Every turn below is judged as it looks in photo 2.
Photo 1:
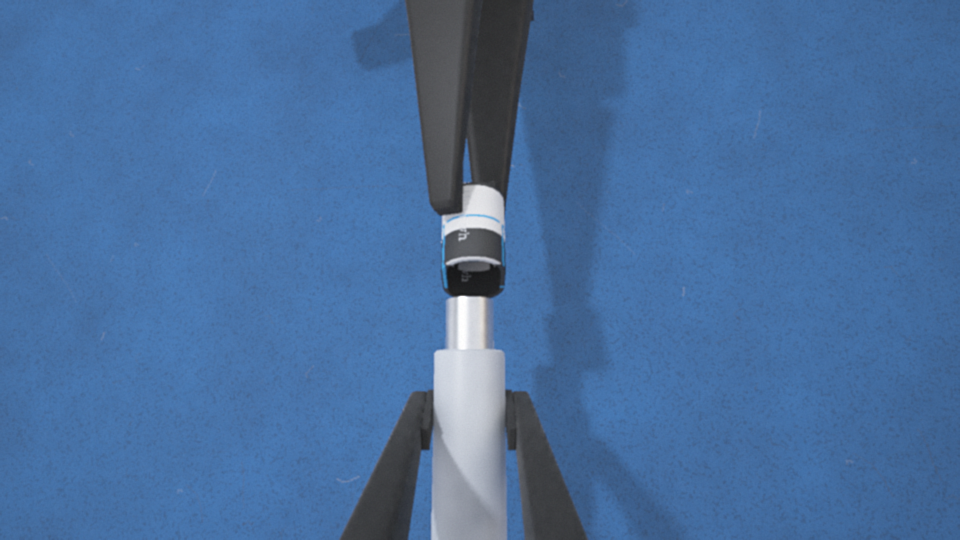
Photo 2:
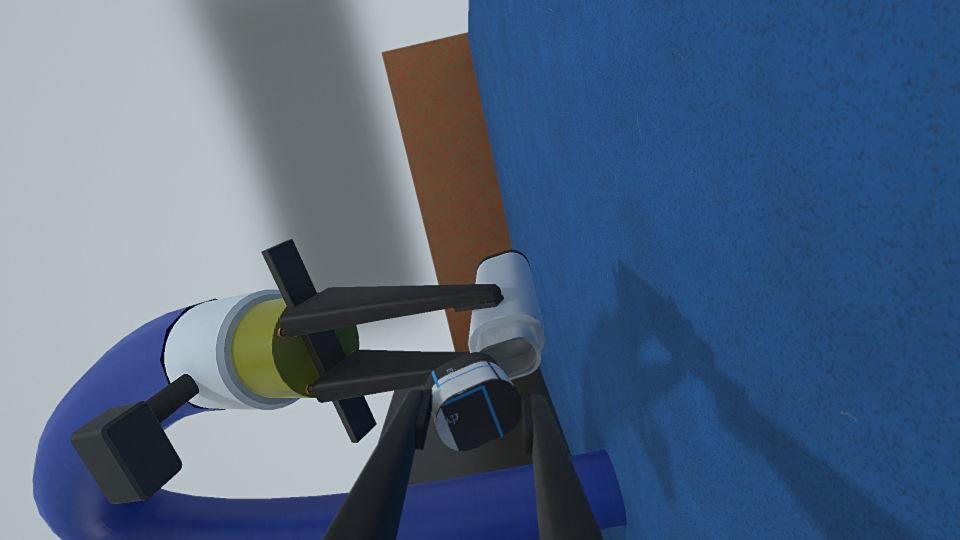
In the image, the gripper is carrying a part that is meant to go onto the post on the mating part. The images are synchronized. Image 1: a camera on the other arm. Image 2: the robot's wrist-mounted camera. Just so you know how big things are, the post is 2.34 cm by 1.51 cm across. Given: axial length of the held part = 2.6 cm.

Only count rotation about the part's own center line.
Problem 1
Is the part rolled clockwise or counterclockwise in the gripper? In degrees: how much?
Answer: Counterclockwise, 21.8°

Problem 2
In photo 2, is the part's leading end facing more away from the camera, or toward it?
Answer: Away
